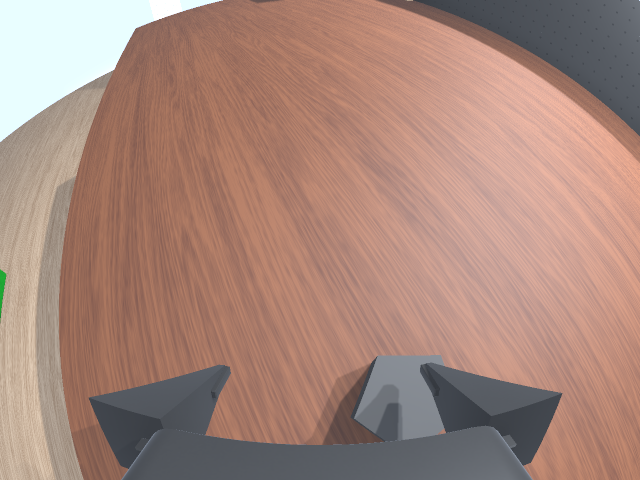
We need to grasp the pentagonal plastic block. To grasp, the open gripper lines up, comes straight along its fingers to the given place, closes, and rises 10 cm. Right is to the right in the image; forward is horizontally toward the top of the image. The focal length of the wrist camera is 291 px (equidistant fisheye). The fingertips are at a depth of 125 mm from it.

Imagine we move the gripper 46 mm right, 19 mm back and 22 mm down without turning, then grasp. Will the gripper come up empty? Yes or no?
No
